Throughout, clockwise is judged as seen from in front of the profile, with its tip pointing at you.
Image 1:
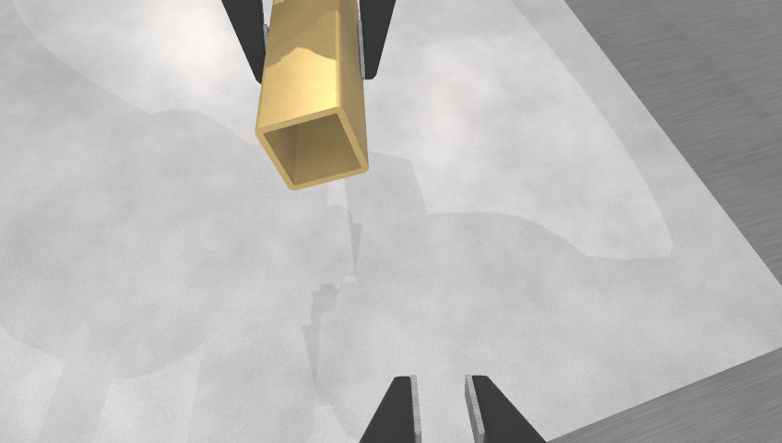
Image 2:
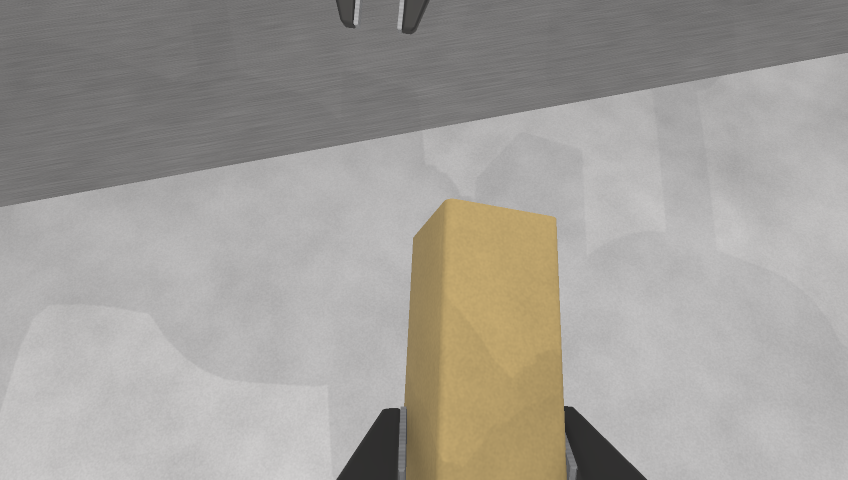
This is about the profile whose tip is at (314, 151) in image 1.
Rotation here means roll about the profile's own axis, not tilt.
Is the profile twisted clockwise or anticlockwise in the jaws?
anticlockwise
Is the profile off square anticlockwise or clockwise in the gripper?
anticlockwise
